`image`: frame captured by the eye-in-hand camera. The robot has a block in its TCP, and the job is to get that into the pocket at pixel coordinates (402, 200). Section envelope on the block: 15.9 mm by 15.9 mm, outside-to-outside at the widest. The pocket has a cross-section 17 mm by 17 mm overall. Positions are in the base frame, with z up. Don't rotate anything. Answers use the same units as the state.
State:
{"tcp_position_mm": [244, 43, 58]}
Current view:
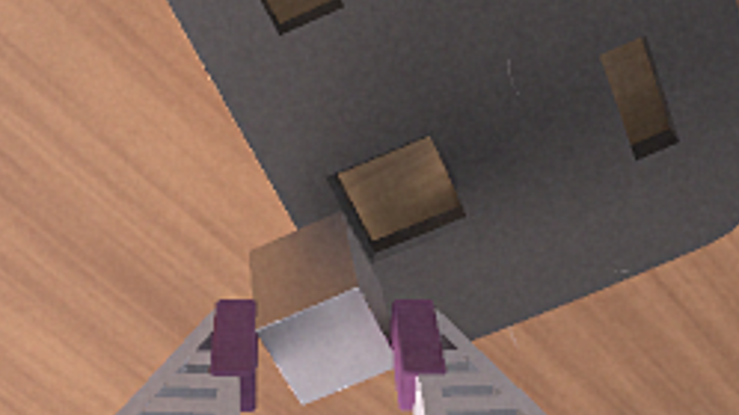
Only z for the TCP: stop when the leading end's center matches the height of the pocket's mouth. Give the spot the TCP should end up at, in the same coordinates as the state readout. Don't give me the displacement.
[244, 43, 48]

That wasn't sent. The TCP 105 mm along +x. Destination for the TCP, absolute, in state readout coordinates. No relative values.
[349, 43, 58]
